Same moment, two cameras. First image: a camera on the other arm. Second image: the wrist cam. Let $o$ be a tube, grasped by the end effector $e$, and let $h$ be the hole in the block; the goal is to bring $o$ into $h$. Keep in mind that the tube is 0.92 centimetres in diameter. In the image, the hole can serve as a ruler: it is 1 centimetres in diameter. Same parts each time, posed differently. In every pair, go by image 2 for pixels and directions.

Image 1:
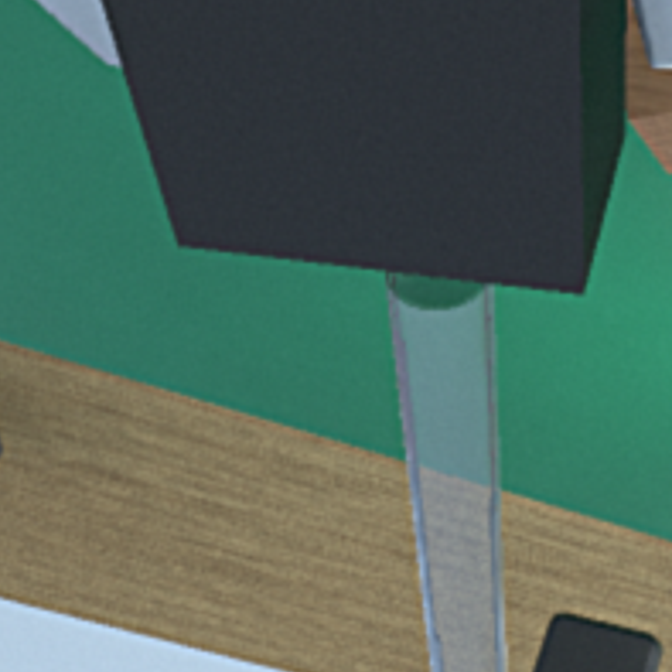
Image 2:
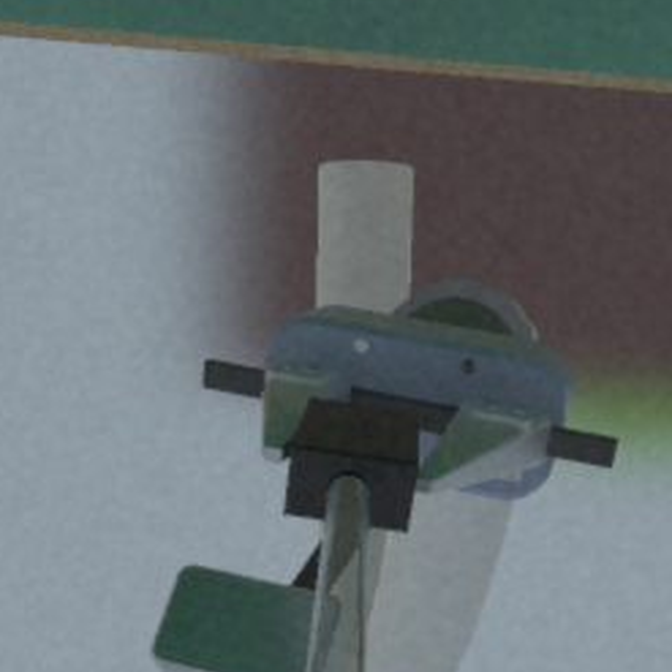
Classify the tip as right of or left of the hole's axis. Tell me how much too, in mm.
Right, 0.3 mm

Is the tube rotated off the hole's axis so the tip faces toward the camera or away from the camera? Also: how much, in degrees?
Away, 1 degree

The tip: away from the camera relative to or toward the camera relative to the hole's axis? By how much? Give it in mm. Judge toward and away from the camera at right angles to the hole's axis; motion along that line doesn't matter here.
Toward, 3.1 mm
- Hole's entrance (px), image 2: x=348, y=491
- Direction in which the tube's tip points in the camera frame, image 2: [0.00, -0.38, 0.92]

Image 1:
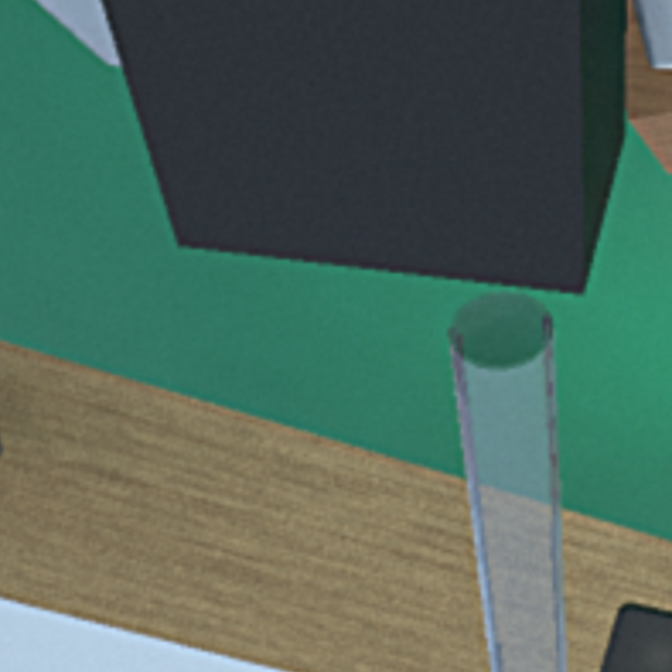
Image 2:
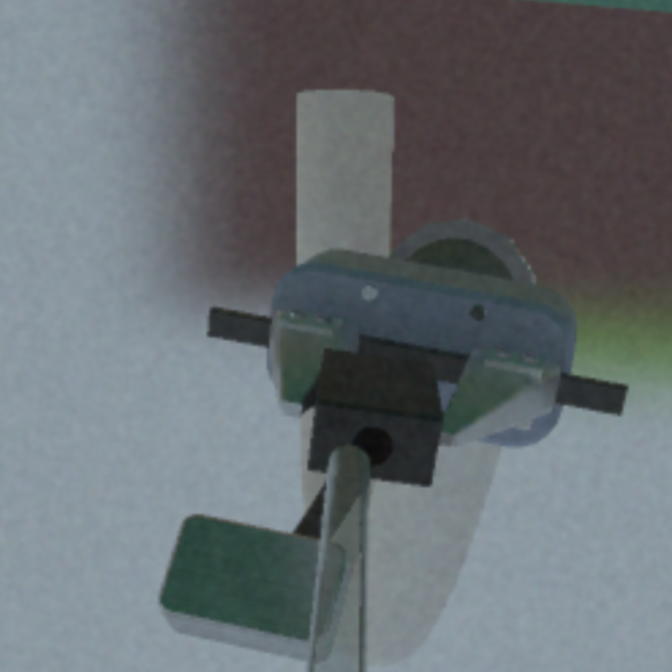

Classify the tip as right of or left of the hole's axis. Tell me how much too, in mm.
Left, 5.3 mm

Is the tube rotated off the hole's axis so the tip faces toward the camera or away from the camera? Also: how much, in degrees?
0 degrees

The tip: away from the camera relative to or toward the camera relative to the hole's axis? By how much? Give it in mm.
Toward, 1.3 mm
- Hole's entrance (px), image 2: x=372, y=446
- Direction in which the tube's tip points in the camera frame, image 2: [0.00, -0.44, 0.90]

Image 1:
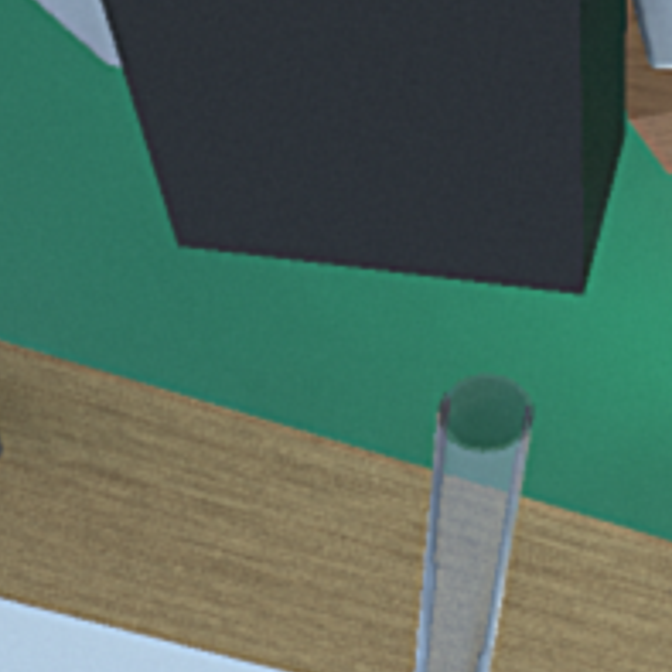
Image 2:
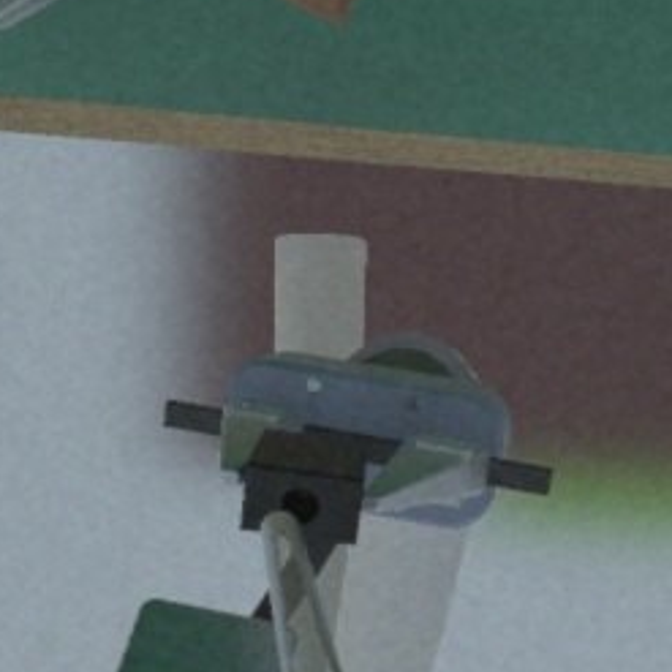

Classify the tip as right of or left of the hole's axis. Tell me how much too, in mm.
Left, 2.5 mm

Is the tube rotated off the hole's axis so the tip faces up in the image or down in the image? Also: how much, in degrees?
Down, 1 degree

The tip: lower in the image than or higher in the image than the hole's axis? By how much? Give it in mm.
Higher, 2.5 mm
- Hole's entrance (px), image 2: x=300, y=506
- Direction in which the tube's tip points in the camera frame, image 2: [-0.13, -0.31, 0.94]
